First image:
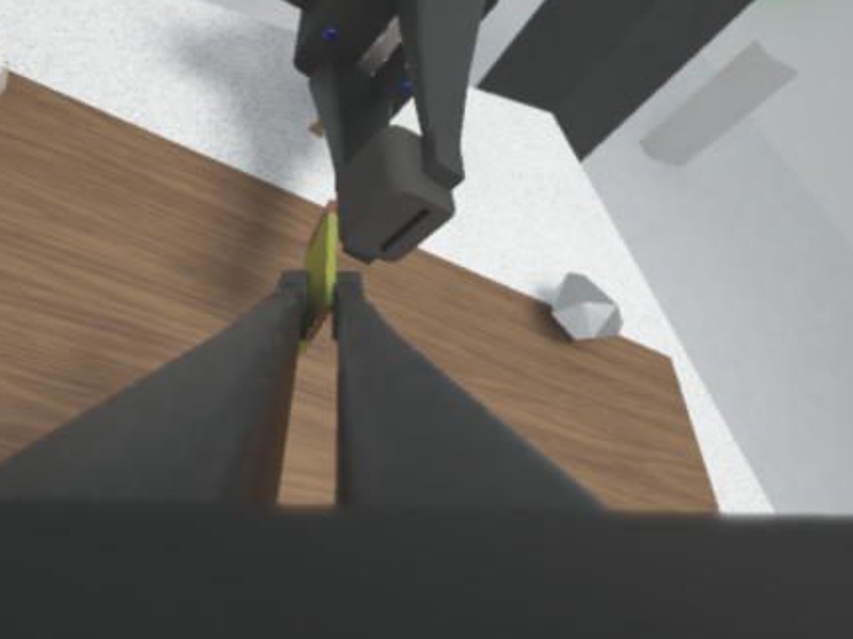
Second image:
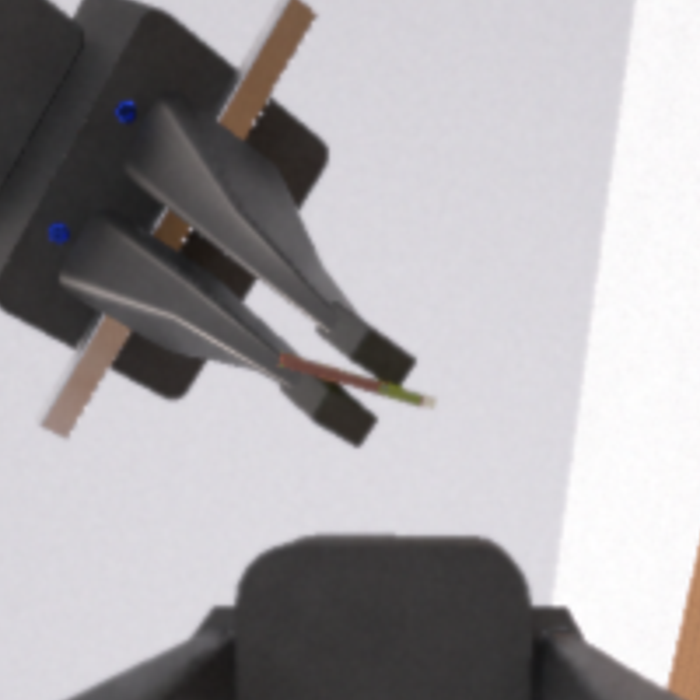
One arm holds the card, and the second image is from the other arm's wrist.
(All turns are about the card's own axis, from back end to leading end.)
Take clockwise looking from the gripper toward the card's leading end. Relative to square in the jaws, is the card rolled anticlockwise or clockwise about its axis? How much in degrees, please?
Clockwise, 18°
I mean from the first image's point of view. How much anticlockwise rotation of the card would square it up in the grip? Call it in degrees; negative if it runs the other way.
18
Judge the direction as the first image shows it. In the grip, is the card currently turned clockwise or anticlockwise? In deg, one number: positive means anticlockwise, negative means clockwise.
-18
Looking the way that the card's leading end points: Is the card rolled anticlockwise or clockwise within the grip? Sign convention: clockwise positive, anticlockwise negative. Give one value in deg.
18
